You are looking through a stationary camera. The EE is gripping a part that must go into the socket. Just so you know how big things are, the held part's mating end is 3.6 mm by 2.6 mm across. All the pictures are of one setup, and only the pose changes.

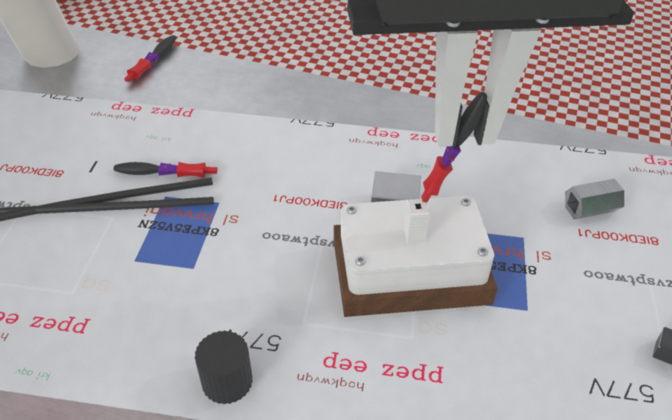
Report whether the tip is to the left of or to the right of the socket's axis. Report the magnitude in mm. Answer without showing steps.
right, 2 mm

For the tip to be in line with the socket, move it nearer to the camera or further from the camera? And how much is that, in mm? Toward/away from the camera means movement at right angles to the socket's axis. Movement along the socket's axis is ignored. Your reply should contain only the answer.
nearer, 4 mm

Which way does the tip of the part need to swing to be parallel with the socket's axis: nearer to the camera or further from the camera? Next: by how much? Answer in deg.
further, 5 deg

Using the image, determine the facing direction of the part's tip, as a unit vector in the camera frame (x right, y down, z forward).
[-0.31, 0.69, 0.65]

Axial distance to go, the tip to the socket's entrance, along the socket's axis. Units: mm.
1 mm

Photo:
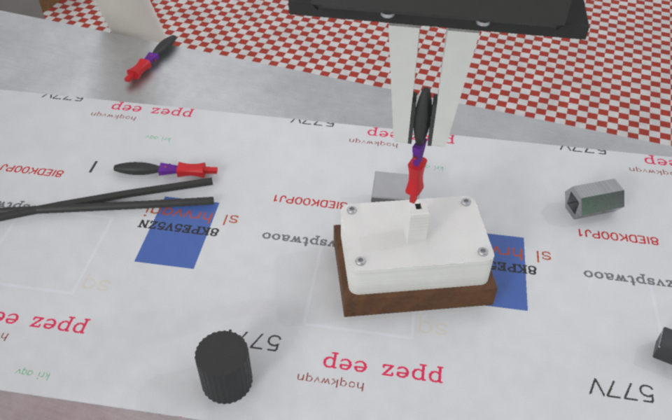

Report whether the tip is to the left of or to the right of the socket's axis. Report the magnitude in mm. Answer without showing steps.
left, 3 mm

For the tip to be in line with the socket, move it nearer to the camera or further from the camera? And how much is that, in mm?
further, 2 mm

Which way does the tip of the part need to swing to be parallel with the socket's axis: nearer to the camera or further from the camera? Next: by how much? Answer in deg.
0 deg

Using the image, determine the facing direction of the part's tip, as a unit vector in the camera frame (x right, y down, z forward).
[0.00, 0.70, 0.71]

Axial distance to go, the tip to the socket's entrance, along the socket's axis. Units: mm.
5 mm

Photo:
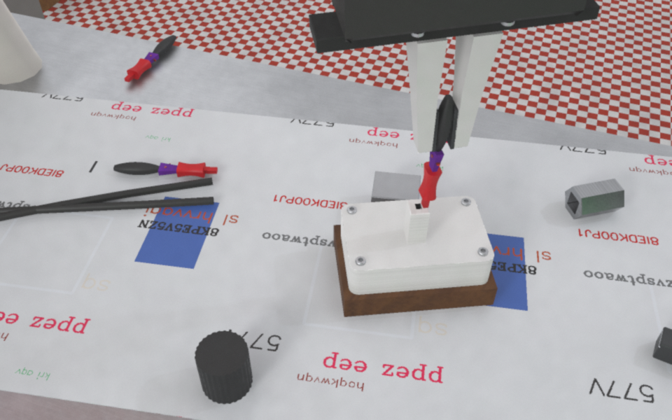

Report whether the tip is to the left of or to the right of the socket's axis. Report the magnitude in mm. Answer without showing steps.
right, 3 mm

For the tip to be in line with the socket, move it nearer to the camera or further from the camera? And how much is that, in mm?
nearer, 1 mm

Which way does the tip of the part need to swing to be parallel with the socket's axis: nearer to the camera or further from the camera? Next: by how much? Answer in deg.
further, 1 deg

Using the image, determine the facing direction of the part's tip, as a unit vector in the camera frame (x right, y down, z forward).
[-0.07, 0.70, 0.71]

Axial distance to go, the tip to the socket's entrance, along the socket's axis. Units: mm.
0 mm

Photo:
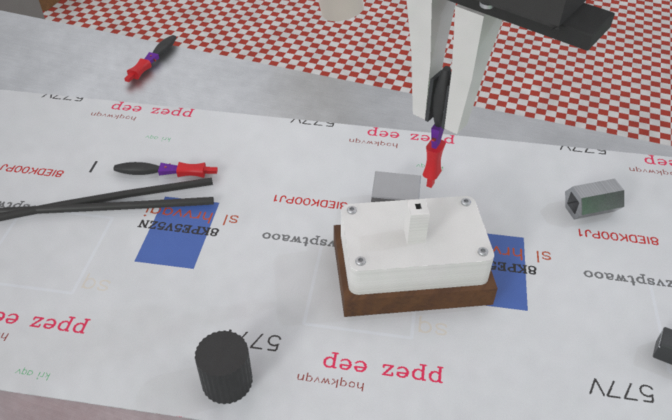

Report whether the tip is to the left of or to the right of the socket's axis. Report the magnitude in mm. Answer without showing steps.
right, 4 mm

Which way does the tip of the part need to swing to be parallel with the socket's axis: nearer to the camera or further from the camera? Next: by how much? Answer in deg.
0 deg

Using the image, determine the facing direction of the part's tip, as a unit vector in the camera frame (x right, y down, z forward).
[0.00, 0.71, 0.71]

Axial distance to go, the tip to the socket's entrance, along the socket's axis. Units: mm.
15 mm

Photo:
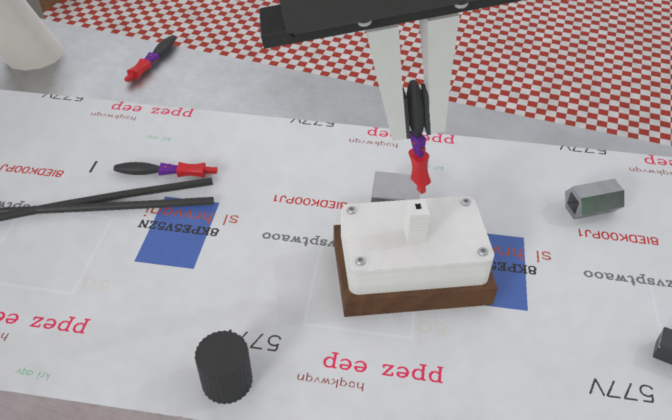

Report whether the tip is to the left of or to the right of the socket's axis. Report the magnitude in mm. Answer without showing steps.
right, 1 mm

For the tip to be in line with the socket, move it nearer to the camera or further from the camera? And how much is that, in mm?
further, 1 mm

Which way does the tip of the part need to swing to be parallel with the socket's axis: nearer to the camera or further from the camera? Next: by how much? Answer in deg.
nearer, 4 deg

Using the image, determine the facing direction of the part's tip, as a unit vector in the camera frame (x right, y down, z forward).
[0.14, 0.66, 0.73]

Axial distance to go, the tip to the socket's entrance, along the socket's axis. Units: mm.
11 mm

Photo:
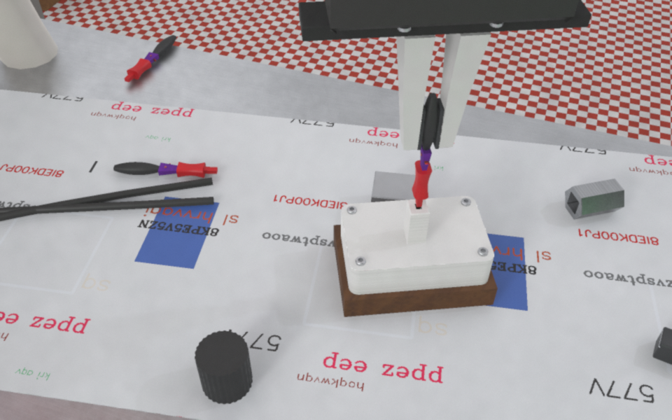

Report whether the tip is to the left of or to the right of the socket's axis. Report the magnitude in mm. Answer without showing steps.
0 mm

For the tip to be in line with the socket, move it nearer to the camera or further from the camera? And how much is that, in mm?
0 mm

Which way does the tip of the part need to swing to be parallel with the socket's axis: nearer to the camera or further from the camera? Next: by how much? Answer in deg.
0 deg

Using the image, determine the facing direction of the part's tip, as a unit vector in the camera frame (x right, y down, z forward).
[-0.01, 0.70, 0.71]

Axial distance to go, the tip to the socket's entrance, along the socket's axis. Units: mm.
1 mm

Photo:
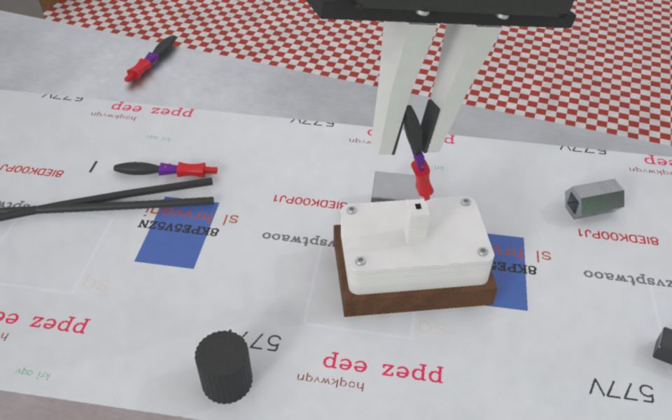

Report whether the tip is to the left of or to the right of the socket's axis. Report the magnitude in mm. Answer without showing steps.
right, 3 mm

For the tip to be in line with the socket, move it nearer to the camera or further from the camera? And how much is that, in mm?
further, 1 mm

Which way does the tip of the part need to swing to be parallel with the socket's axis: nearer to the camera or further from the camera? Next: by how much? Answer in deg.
nearer, 13 deg

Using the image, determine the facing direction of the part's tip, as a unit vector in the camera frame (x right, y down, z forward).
[0.22, 0.54, 0.81]

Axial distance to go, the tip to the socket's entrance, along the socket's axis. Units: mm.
7 mm

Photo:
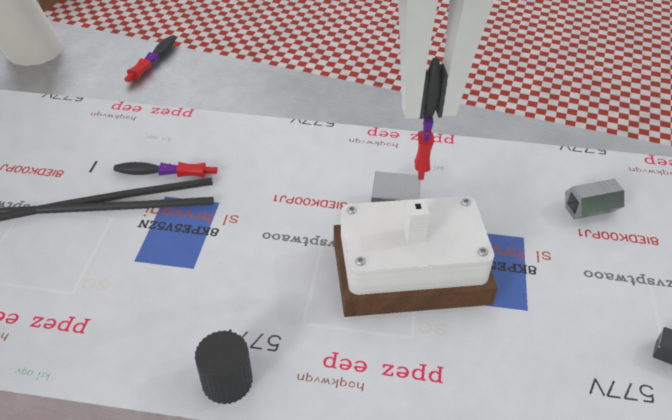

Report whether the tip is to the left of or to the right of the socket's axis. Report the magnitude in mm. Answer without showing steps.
left, 1 mm

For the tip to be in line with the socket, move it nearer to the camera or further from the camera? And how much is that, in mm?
nearer, 2 mm

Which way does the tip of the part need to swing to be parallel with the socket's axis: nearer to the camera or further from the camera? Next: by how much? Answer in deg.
0 deg

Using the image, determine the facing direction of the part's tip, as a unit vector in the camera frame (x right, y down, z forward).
[-0.01, 0.70, 0.71]

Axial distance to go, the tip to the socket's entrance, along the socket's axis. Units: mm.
17 mm
